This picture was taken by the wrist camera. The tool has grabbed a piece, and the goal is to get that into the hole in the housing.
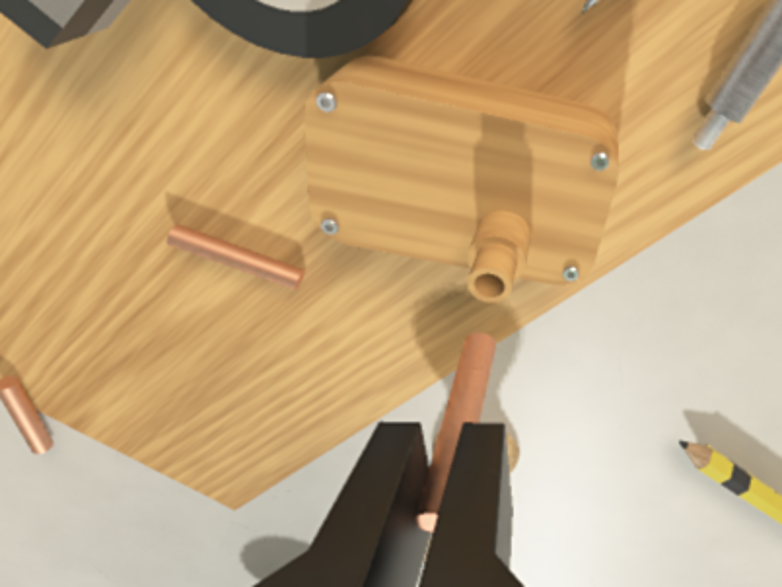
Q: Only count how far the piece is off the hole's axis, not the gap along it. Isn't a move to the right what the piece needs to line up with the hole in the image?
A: No
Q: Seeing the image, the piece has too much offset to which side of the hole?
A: The right
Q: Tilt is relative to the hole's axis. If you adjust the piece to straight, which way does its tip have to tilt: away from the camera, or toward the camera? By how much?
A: Away from the camera, 7 degrees
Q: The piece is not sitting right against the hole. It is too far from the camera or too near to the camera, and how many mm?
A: Too far from the camera, by 3 mm.
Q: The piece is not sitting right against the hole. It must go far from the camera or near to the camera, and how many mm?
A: Near to the camera, by 3 mm.
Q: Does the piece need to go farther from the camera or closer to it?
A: Closer to the camera, by 3 mm.
